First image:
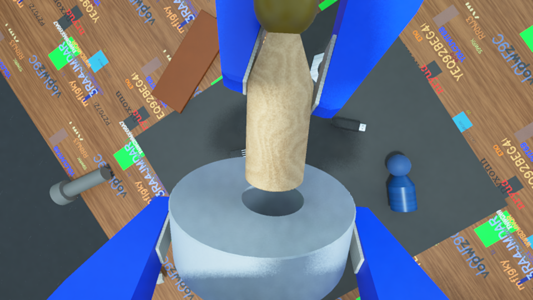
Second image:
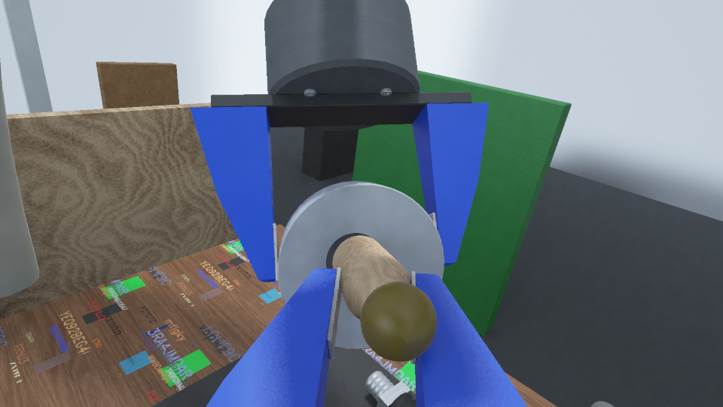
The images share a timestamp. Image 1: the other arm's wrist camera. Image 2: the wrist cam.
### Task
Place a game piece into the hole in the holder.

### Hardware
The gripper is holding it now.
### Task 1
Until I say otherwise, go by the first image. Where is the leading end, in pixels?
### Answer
(273, 177)
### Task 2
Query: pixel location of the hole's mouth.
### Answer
(272, 197)
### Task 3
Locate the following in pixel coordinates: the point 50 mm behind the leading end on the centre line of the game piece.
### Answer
(284, 22)
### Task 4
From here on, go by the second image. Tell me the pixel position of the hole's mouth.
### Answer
(354, 261)
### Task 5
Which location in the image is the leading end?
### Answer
(359, 261)
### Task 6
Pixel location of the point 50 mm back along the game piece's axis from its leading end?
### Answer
(392, 312)
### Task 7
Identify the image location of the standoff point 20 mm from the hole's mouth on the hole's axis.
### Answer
(363, 275)
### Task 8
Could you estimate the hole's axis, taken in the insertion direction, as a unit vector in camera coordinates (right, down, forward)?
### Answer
[-0.18, -0.11, 0.98]
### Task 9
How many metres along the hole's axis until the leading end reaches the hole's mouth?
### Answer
0.010 m
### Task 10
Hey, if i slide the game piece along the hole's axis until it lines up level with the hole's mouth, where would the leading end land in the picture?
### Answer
(355, 255)
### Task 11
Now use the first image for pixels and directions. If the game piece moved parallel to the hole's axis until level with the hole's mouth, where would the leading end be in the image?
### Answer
(272, 201)
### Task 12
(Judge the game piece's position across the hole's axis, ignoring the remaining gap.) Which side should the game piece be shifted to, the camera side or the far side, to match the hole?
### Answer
The far side, 2 mm.
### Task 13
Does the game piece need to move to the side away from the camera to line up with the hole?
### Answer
Yes
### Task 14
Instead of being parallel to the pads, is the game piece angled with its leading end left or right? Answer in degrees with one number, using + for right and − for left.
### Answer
13.0
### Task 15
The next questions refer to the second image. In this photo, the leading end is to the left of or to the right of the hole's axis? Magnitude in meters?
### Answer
0.000 m
